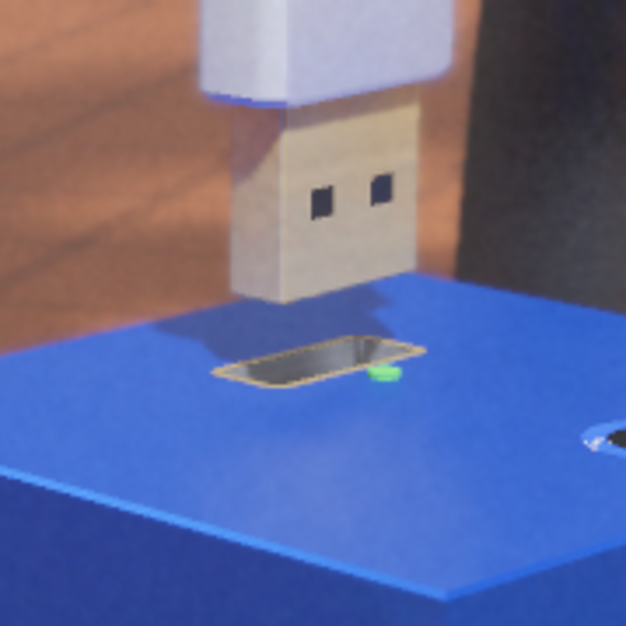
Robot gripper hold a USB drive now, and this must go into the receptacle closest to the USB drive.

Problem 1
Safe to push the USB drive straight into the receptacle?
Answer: Yes. It's lined up and straight, so slide it straight in.

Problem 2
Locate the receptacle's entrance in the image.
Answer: (319, 361)

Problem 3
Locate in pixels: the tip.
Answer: (323, 283)

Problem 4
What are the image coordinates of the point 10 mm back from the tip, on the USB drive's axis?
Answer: (325, 119)

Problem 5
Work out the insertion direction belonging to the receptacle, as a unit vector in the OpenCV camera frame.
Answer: [0.02, 0.93, 0.36]

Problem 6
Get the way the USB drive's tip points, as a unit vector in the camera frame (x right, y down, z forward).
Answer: [0.03, 0.93, 0.37]

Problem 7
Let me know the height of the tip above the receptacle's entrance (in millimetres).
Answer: 4.9

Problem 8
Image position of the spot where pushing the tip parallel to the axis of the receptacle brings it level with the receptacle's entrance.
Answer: (321, 361)
